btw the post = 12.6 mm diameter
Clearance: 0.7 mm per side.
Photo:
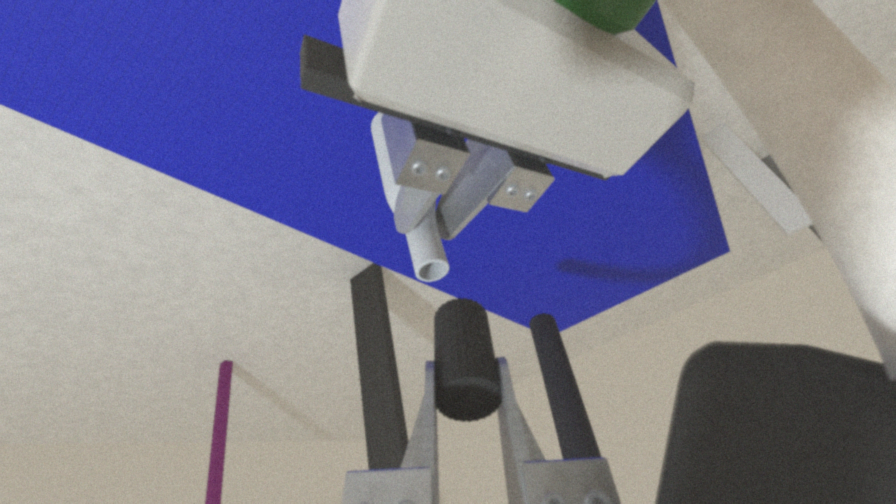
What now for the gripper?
Swing the grasped part's tail end 8 degrees to the right and 20 degrees away from the viewer, pivoting on its leading end. Shift the grasped part 4.7 mm to the left and 1.6 mm away from the viewer. Then guide it straight on.
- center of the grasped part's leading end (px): [460, 319]
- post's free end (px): [432, 271]
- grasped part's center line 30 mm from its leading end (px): [468, 395]
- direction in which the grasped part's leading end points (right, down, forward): [-0.04, -0.52, 0.86]
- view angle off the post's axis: 53 degrees
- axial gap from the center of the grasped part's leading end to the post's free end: 23.2 mm
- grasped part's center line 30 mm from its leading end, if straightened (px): [488, 410]
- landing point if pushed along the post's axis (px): [444, 265]
